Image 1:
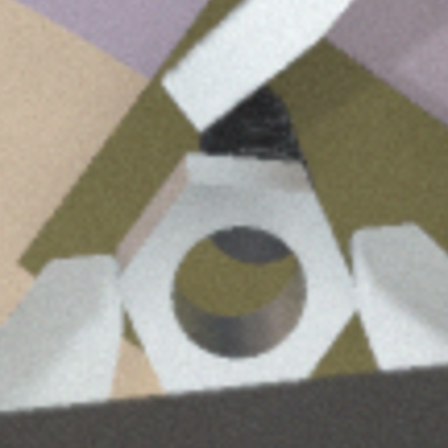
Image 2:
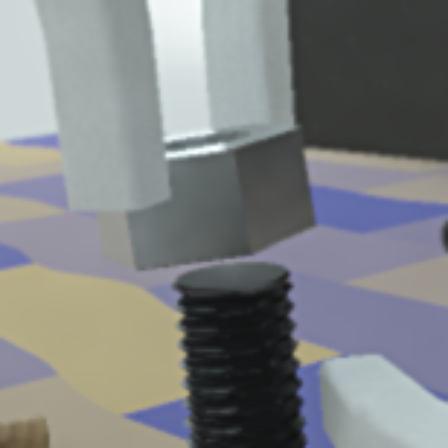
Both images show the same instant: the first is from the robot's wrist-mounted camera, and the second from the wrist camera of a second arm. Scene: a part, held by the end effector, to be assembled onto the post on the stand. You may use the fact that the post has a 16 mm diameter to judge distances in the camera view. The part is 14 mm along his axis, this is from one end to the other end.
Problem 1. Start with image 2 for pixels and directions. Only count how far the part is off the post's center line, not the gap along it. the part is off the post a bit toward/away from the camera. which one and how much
away, 5.8 mm
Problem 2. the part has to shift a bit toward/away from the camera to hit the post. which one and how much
toward, 5.8 mm
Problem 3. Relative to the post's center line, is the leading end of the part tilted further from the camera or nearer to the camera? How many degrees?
0 degrees
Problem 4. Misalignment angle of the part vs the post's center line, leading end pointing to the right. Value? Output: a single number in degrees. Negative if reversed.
4
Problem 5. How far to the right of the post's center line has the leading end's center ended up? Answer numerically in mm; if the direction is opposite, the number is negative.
-2.6
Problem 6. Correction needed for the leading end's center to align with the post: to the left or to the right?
right
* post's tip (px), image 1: (258, 207)
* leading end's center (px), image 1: (233, 254)
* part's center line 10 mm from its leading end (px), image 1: (237, 282)
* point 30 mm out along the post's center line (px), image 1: (269, 272)
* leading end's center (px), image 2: (208, 242)
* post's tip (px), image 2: (231, 274)
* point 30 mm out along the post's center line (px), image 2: (209, 45)
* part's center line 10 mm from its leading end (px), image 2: (196, 169)
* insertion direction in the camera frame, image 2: [0.10, 1.00, 0.02]
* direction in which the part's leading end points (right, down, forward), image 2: [0.16, 0.99, 0.01]
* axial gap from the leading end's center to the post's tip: 3.4 mm
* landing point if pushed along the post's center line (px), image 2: (210, 267)
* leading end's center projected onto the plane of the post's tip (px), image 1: (232, 247)
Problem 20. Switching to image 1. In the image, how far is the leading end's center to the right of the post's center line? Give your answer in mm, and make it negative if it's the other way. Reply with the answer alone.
-3.4
